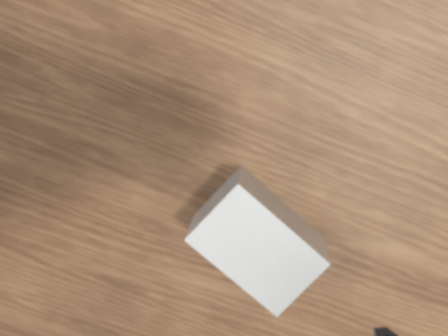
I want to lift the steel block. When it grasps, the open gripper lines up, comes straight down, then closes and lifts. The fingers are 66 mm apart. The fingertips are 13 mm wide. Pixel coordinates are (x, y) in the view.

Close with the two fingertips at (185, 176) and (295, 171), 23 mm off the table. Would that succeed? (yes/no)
no
